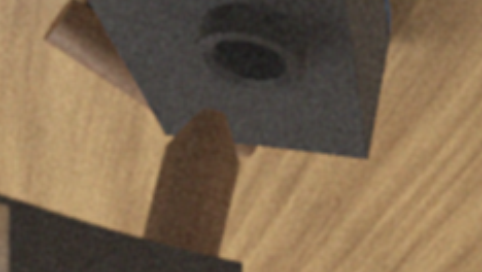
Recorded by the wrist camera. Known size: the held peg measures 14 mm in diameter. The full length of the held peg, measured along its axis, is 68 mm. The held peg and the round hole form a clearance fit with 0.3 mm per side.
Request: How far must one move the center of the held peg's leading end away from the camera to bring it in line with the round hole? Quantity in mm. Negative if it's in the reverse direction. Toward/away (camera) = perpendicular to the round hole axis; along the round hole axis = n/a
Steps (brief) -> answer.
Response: Leading end at (213, 113), round hole at (247, 65)
Gap along the axis ≈ 11.7 mm
Pushed straight in, it lands at (227, 59)
Its miss has a component of 0.4 px closer to the camera
Scale that way ≈ 2.62 px/mm
Offset = 0.4 / 2.62 = 0.2 mm
Final answer: 0.2

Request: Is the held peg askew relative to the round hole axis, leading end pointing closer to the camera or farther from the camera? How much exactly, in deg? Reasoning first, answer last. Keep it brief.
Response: Leading end at (213, 113)
20 mm back along its center line: (187, 217)
If it were straight, that would be at (186, 213)
The difference has a component of 4.8 px farther from the camera
At about 1.9 px/mm, that's 4.8 / 1.9 = 2.5 mm
Its tail end leans asin(2.5 / 20) = 7° that way, so its leading end points closer to the camera
Final answer: Closer, 7°

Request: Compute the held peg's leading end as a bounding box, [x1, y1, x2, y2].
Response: [200, 108, 225, 118]

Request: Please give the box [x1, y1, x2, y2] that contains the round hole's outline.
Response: [209, 43, 286, 85]

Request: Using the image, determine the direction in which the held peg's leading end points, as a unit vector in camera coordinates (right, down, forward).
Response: [0.23, -0.96, 0.15]

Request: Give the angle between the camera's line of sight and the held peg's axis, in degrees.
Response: 71°

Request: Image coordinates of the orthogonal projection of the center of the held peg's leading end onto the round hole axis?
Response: (233, 119)

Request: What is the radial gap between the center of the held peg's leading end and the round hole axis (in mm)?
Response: 3.9 mm
